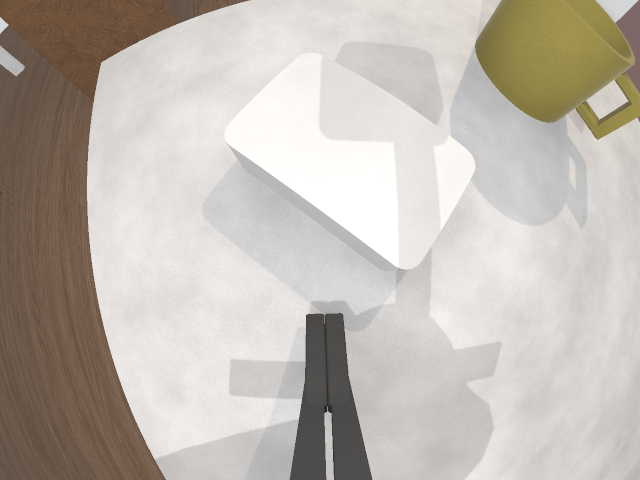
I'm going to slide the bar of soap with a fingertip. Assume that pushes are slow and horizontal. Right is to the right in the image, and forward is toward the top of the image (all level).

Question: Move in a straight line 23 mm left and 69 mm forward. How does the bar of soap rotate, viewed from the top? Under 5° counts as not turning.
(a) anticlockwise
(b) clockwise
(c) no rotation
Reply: b

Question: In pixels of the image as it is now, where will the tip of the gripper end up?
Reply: [275, 165]

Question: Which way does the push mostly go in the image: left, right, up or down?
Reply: up

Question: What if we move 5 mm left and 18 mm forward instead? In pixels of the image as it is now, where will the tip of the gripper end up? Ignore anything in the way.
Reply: [313, 277]

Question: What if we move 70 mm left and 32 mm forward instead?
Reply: [176, 244]

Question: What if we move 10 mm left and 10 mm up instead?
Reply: [299, 323]
